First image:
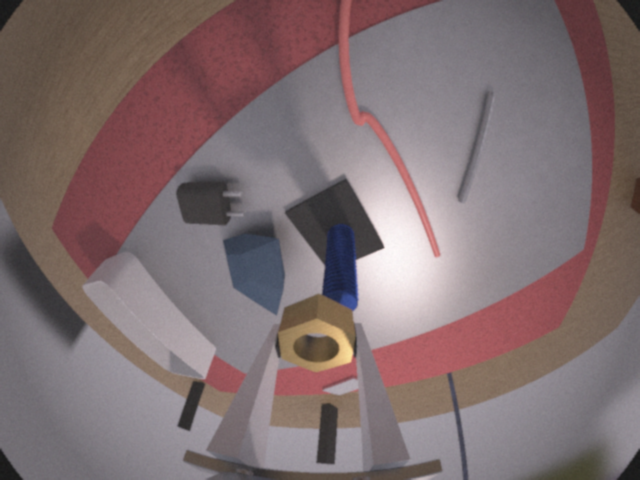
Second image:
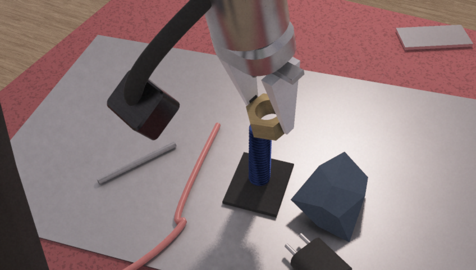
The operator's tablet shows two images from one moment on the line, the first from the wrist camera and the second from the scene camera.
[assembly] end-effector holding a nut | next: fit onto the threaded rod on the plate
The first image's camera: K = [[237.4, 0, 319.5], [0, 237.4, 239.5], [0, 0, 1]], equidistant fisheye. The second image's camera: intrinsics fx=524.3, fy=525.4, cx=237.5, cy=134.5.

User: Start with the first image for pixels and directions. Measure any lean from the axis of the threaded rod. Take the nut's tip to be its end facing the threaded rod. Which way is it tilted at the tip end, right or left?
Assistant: left
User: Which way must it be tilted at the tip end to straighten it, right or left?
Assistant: right
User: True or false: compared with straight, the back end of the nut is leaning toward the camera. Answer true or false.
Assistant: true
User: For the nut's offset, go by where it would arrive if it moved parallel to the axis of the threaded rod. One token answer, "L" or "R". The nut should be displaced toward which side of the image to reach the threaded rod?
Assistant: R
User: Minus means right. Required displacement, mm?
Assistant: -12.4 mm
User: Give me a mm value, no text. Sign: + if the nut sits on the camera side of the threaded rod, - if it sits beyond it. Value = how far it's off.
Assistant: -2.3
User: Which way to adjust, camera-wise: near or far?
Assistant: Near.
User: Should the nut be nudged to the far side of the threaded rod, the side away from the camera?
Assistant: No
